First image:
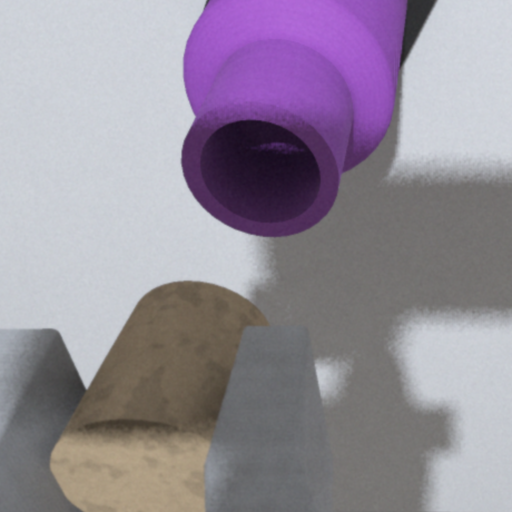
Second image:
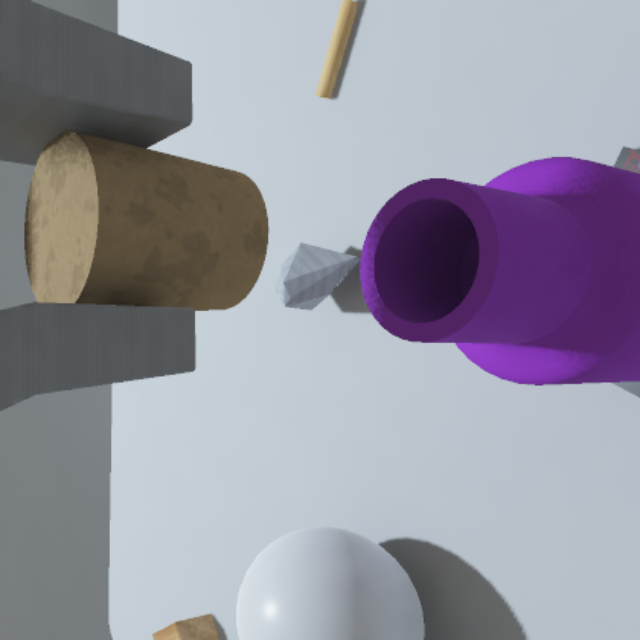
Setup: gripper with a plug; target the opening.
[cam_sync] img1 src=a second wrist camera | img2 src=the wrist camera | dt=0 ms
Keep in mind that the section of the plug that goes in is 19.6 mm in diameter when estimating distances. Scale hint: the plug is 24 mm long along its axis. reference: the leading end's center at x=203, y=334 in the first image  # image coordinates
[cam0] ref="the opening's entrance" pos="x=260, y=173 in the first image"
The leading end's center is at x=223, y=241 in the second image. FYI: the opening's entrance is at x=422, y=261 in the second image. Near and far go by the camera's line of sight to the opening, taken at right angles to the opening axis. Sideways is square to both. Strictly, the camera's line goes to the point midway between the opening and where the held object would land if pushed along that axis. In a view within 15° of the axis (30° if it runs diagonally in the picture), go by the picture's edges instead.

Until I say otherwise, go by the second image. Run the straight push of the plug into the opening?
Yes. It's lined up and straight, so slide it straight in.
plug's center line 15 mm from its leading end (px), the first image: x=172, y=421
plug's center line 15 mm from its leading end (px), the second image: x=123, y=231
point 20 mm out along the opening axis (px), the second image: x=332, y=252
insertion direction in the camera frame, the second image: [0.86, -0.01, 0.52]
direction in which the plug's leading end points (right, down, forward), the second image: [0.86, -0.01, 0.51]
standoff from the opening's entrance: 39.9 mm
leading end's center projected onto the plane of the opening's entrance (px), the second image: x=422, y=261
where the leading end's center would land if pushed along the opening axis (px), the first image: x=260, y=173
